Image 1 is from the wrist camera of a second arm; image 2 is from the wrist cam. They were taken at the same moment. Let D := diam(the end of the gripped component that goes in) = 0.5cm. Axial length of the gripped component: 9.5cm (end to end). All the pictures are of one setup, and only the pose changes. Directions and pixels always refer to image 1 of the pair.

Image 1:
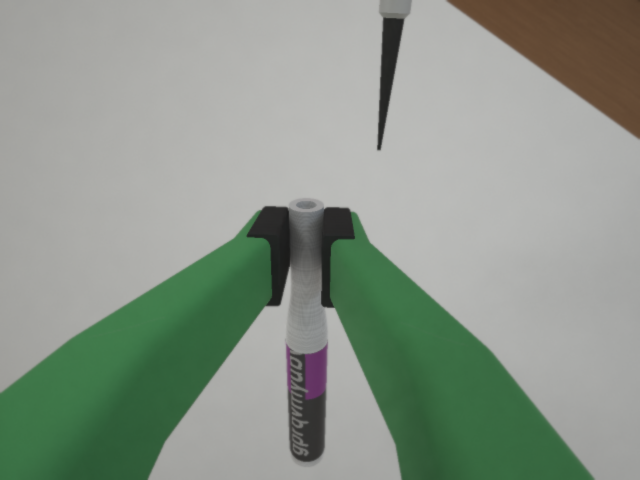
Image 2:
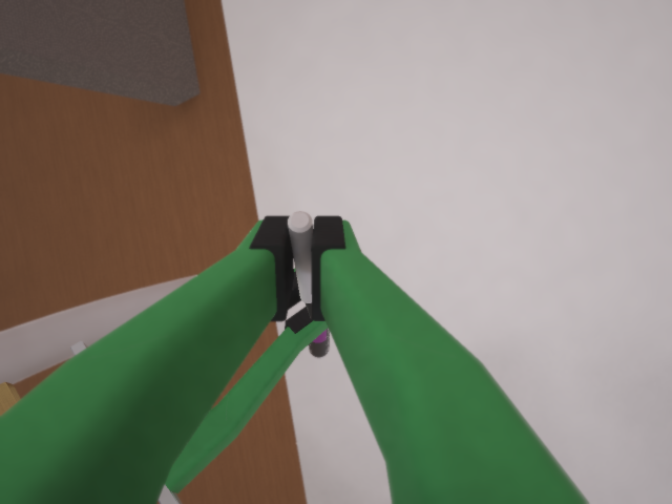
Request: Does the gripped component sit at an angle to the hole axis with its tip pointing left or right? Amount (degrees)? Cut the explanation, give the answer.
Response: 2° left
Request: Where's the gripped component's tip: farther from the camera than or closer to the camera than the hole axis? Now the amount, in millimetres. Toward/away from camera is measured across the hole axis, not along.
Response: 18.3 mm closer
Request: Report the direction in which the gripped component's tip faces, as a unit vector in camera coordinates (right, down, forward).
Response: [-0.04, 0.87, 0.50]

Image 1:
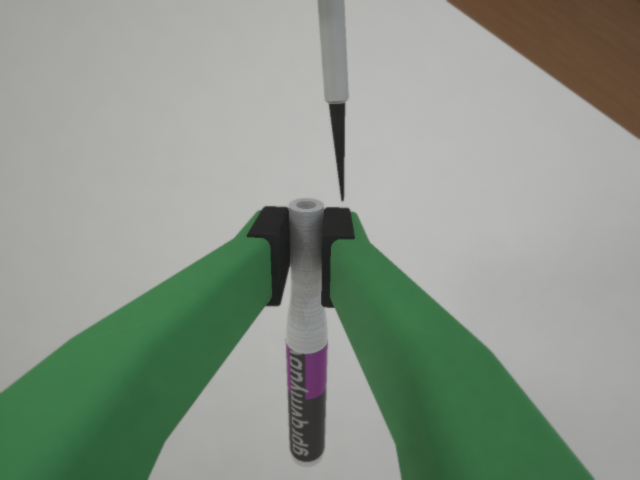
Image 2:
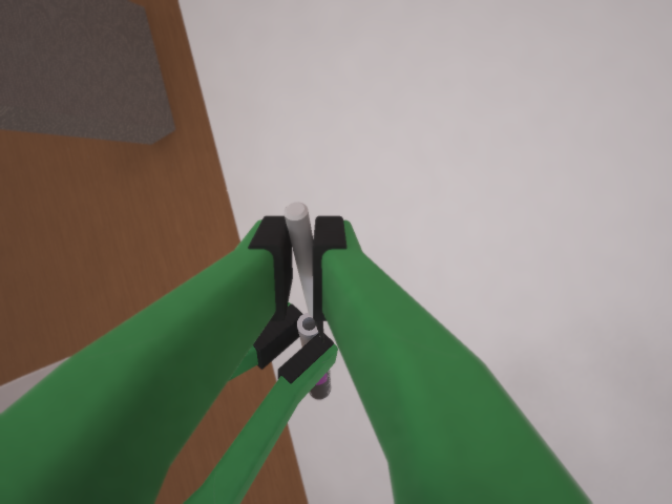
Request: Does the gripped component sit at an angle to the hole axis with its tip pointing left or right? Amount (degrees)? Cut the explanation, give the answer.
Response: 5° right
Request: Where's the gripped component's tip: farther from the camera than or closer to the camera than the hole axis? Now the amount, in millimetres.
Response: 2.5 mm closer
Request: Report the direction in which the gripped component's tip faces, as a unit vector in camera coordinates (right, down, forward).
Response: [0.08, 0.89, 0.46]

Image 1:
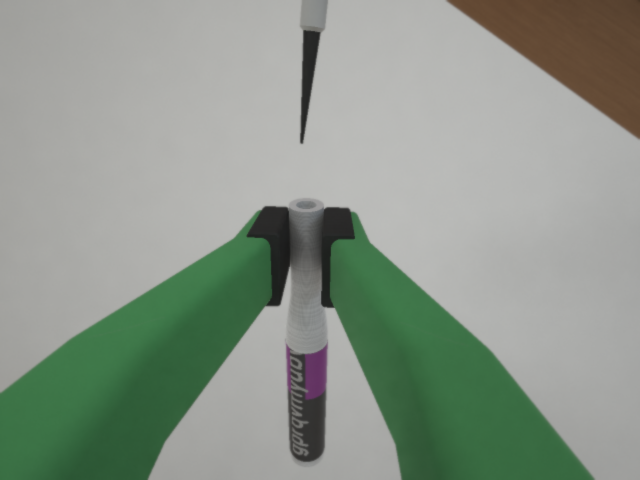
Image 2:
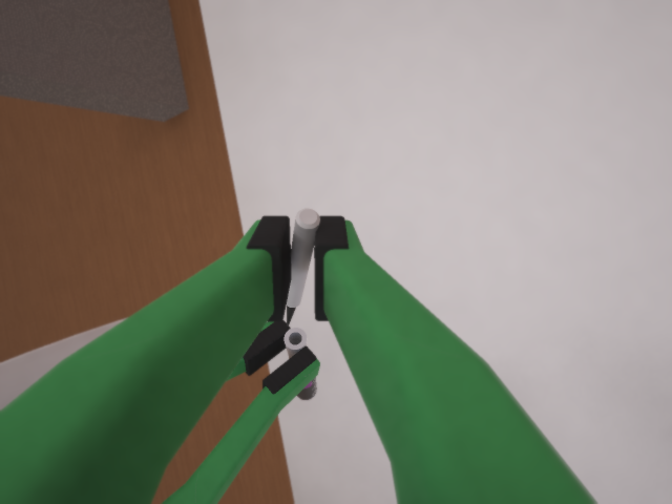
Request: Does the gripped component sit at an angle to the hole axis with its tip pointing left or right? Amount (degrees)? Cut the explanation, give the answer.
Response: 6° left
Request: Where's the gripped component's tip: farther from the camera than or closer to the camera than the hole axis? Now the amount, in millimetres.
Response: 1.8 mm closer
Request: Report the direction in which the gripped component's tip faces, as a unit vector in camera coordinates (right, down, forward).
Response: [-0.11, 0.92, 0.38]

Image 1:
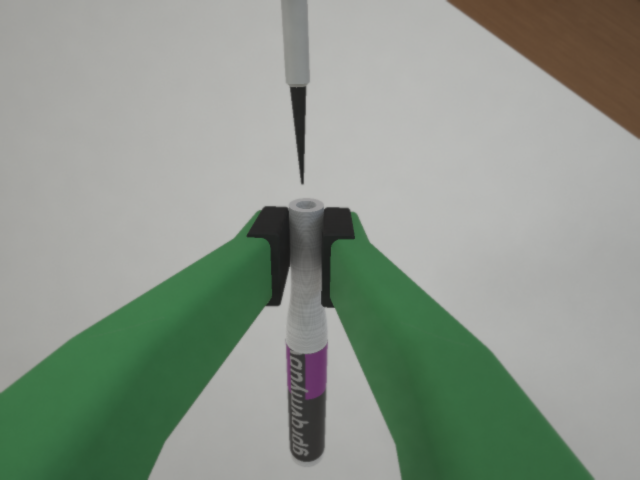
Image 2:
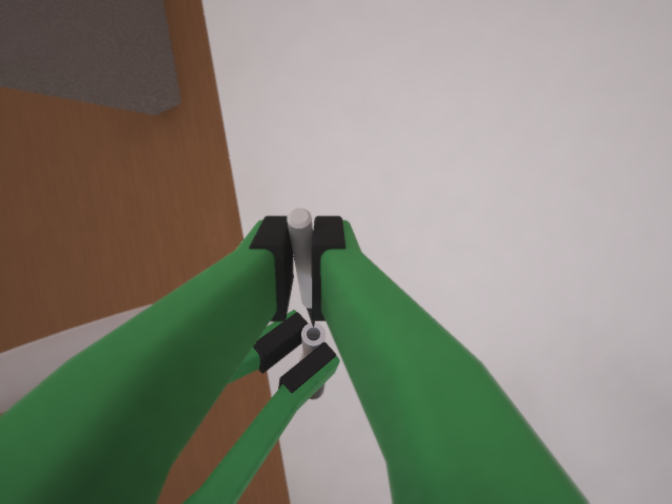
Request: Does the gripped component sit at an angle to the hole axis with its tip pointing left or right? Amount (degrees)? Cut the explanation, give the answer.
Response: 2° right
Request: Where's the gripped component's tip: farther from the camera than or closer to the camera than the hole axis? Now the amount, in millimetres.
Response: 1.2 mm farther
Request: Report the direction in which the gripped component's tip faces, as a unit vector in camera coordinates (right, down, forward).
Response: [0.02, 0.86, 0.50]

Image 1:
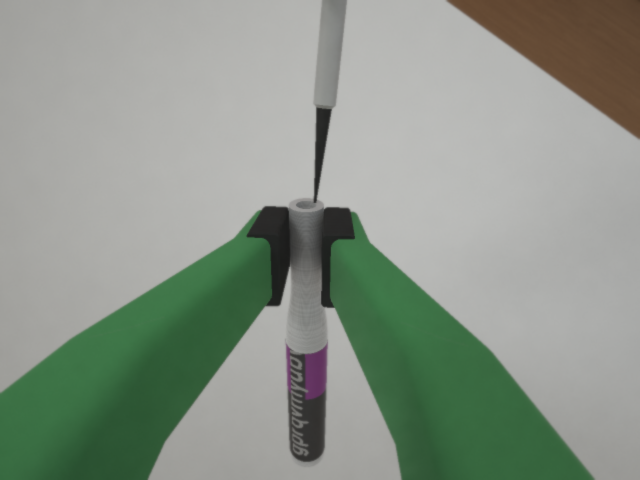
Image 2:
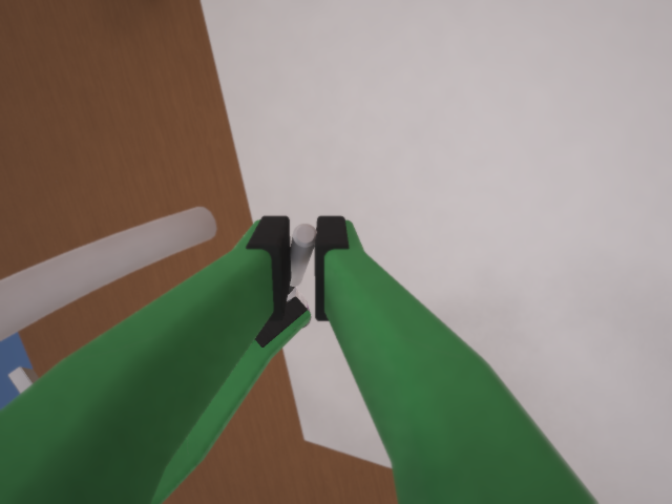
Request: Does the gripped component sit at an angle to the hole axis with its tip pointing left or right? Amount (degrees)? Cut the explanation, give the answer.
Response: 5° left
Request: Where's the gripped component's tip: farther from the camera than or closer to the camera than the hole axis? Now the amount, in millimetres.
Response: 1.4 mm farther
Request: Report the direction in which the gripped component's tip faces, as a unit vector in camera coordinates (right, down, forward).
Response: [-0.10, 0.92, 0.39]
